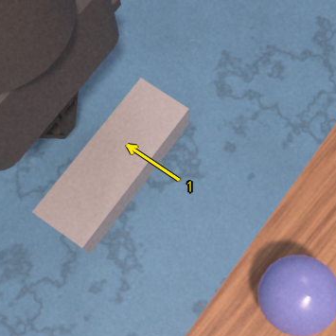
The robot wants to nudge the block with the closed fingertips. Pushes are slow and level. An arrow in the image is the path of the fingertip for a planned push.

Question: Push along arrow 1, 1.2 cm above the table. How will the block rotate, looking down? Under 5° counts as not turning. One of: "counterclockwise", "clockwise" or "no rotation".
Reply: counterclockwise
